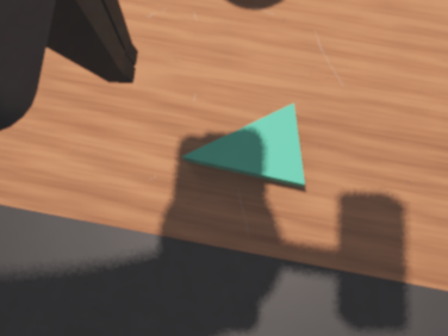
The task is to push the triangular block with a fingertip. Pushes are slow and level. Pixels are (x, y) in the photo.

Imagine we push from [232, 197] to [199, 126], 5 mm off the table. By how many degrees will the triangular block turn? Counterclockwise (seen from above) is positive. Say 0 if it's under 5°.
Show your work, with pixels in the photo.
In the photo, it goes mostly up.
The center of mass is at [260, 150].
The push's line passes left of the center of mass.
Pushing up, left of the center of mass, turns it clockwise.
Answer: -35
